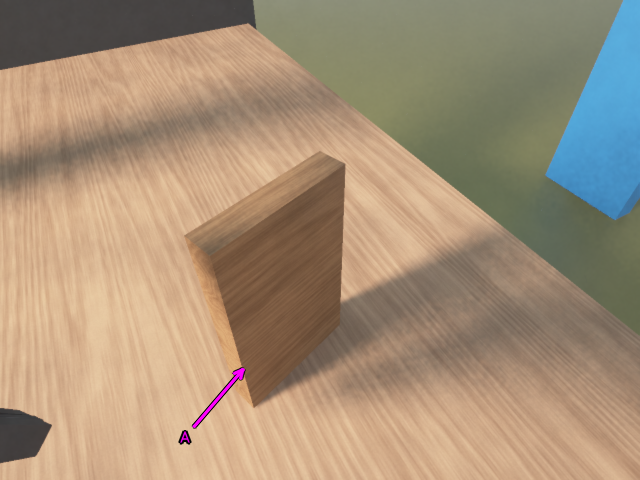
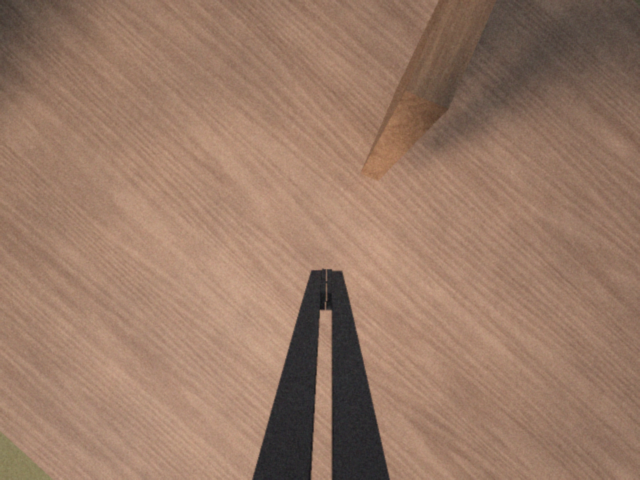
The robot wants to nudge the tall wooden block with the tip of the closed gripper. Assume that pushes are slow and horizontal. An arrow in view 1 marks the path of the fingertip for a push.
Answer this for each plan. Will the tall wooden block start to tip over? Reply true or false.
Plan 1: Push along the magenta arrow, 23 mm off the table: false
